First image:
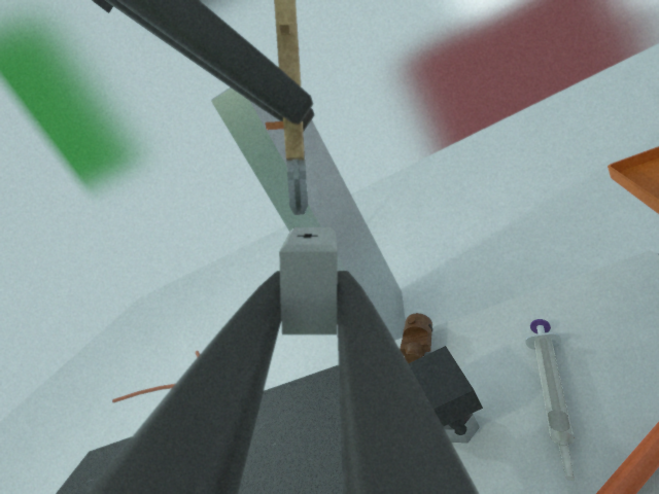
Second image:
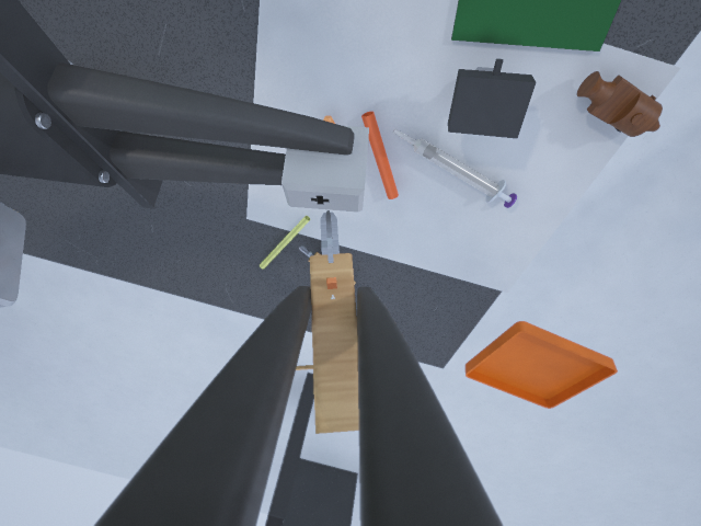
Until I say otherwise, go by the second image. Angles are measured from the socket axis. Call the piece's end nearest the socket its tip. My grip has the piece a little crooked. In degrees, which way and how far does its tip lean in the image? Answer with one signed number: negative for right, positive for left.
8°

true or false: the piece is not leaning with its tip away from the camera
false

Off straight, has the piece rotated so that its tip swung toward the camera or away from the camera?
Away from the camera

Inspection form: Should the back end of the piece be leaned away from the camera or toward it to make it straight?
The back end should be leaned 4° away from the camera.

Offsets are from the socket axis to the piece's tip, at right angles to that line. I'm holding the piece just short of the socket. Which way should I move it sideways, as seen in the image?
Left.

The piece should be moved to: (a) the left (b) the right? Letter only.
a

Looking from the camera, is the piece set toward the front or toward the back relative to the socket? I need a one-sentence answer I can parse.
It is set toward the front.

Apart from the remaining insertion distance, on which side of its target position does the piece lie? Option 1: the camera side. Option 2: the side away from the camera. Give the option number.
1

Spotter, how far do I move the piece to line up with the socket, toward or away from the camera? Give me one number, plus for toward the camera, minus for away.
-3.0 mm
